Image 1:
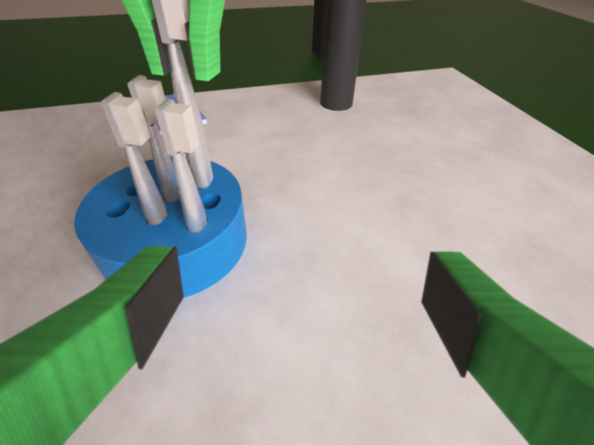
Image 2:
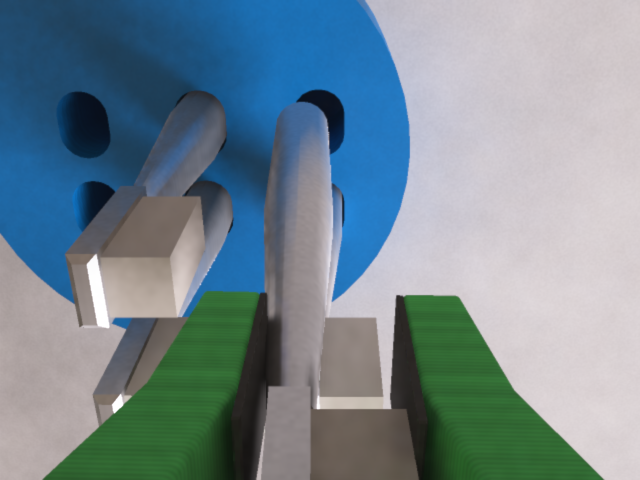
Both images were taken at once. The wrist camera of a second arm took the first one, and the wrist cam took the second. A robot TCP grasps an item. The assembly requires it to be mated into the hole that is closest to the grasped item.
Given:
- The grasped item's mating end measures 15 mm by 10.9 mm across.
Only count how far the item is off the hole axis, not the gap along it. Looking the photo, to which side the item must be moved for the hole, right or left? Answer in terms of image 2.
Right

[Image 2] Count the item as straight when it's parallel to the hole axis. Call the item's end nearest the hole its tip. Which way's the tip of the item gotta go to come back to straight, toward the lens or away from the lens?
Away

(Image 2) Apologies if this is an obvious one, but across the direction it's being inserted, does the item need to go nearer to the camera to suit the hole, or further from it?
further

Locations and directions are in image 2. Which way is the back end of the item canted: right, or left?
It's canted right.
